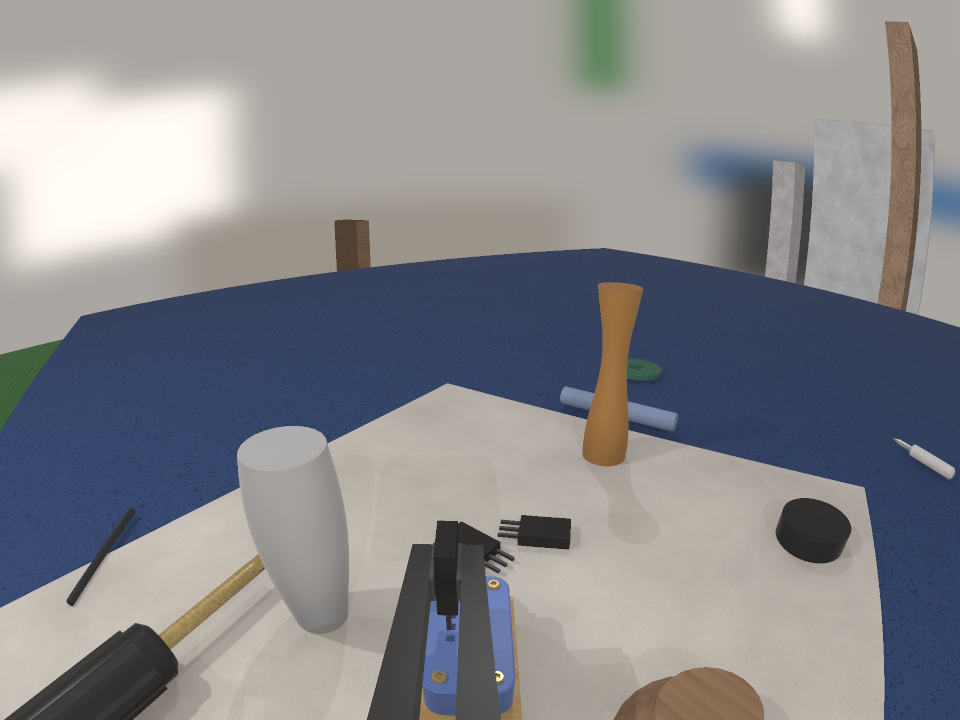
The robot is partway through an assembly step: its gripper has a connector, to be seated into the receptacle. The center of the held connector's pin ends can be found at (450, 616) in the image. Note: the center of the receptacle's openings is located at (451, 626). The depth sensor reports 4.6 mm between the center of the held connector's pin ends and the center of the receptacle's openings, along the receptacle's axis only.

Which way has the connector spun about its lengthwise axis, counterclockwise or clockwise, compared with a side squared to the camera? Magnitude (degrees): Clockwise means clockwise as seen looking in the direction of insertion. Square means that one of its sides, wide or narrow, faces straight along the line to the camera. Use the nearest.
4.7° clockwise
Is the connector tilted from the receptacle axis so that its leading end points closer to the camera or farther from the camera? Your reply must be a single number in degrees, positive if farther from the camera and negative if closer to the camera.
0.1
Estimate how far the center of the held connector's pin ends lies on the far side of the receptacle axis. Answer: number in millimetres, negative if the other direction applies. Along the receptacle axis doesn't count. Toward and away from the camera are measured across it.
0.4
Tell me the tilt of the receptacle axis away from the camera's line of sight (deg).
39.9
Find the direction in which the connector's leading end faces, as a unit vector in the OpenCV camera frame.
[0.00, 0.94, 0.34]
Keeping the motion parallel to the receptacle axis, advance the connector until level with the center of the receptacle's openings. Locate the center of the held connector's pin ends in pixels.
(450, 625)
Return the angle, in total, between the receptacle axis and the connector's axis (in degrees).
0.2
